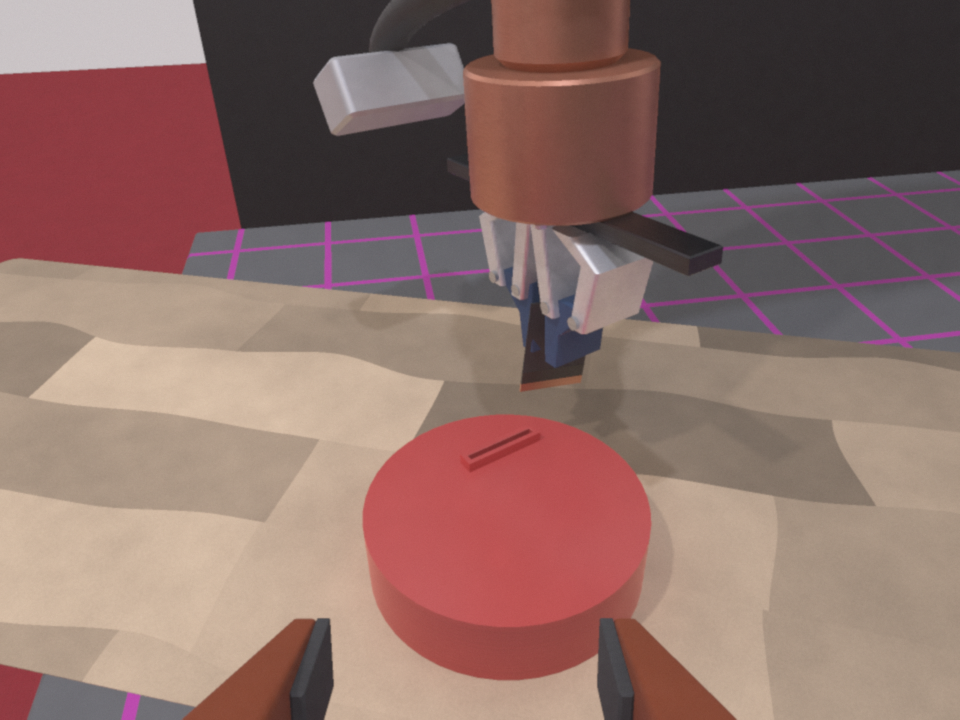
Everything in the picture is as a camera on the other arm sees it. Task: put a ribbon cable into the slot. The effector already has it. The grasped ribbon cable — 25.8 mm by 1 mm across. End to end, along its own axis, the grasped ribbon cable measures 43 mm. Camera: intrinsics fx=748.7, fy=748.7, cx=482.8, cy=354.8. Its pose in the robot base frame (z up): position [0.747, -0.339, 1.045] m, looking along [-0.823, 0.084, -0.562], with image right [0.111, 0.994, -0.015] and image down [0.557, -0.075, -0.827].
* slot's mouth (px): (501, 443)
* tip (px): (550, 386)
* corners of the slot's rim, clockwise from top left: (467, 455), (529, 427), (532, 431), (471, 458)
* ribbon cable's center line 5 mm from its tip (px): (551, 377)
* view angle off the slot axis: 49°

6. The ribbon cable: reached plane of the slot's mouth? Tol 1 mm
yes
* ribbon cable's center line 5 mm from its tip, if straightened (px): (550, 376)
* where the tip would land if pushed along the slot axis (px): (550, 387)

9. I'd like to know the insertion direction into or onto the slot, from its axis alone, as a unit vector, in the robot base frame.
[0.00, 0.00, -1.00]

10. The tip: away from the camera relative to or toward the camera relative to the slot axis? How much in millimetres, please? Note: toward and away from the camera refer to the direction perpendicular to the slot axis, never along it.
34.4 mm away

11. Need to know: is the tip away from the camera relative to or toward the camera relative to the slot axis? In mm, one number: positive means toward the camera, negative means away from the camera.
-34.4

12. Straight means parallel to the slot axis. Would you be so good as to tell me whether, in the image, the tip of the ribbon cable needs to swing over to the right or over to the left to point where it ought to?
It needs to swing 5° over to the right.

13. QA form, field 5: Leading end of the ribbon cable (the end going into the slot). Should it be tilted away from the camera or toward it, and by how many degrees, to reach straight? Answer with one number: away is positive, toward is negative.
-6°

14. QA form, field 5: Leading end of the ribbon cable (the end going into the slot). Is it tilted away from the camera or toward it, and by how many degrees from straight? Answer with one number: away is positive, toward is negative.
6°

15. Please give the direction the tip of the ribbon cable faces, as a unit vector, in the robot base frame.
[-0.11, -0.06, -0.99]

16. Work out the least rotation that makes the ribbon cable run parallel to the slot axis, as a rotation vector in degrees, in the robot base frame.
[4, -6, 0]

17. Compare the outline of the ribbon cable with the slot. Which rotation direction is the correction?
Counterclockwise

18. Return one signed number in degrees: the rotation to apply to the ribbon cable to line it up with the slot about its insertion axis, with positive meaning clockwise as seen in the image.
-17

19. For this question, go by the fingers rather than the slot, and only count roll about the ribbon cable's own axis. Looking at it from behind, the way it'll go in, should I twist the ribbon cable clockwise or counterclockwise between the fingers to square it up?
counterclockwise

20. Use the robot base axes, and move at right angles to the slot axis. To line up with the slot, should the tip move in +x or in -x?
+x
